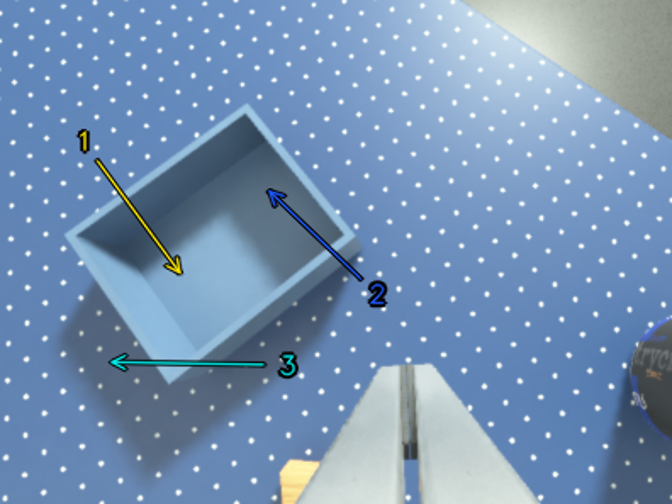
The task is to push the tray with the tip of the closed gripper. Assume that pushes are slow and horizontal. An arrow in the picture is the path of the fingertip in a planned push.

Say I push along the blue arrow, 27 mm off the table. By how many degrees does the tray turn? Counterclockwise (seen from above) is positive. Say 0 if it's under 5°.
30
